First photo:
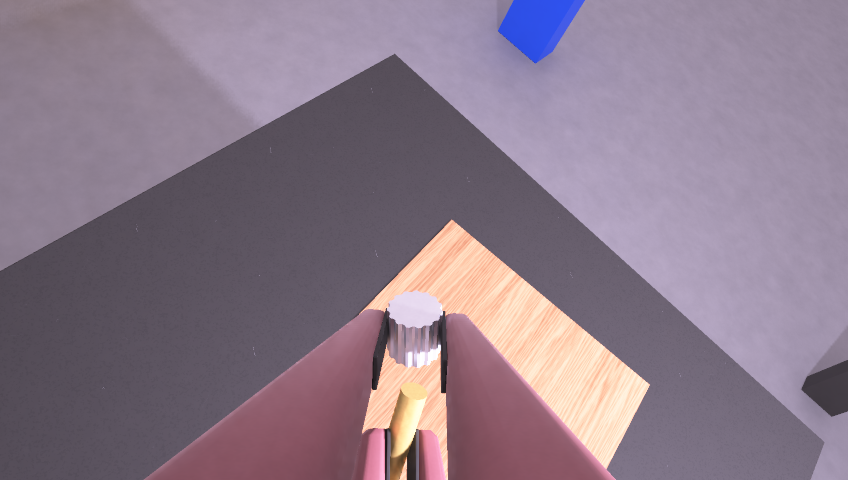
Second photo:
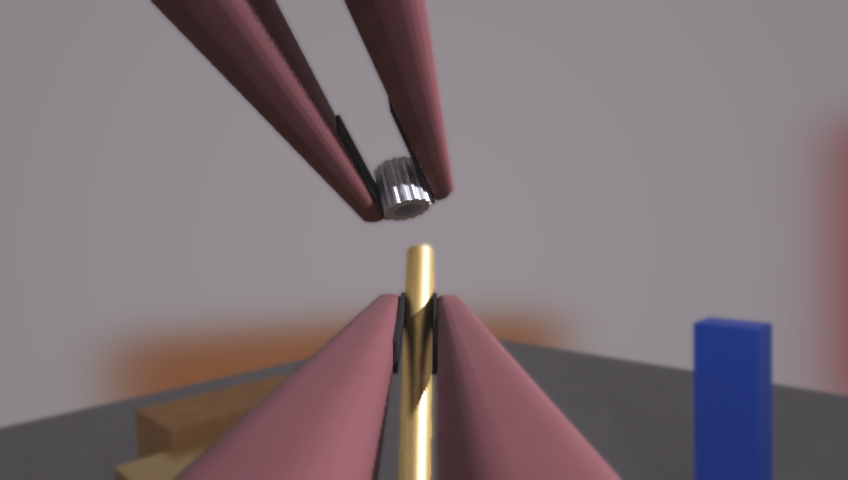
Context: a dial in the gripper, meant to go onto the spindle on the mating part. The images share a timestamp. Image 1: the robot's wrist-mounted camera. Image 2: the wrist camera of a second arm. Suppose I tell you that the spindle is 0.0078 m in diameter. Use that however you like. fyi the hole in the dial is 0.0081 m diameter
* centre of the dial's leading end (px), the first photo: (413, 348)
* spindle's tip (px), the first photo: (414, 390)
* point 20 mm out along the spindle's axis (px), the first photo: (432, 332)
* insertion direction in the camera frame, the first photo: [-0.26, 0.89, 0.38]
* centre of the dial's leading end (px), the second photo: (407, 210)
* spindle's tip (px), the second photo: (420, 252)
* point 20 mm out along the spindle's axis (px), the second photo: (421, 195)
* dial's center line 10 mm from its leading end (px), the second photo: (399, 181)
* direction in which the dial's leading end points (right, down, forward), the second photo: [0.25, 0.91, -0.34]
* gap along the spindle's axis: 14.5 mm
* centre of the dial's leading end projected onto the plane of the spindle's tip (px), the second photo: (406, 252)
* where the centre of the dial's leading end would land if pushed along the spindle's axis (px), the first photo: (400, 390)
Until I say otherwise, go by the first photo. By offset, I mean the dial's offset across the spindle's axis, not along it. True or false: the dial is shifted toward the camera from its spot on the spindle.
True
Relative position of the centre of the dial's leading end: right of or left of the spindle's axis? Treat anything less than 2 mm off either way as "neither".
left
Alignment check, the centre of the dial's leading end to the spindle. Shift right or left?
right
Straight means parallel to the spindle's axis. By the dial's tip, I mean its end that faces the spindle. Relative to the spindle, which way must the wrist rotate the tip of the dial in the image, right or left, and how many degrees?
Left, 11 degrees
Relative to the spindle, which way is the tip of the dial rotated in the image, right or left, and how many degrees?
Right, 11 degrees
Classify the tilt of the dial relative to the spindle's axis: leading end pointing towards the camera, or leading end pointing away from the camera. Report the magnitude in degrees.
away, 15°
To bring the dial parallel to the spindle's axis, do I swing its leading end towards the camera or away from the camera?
towards
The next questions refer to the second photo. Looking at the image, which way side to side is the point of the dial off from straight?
Right
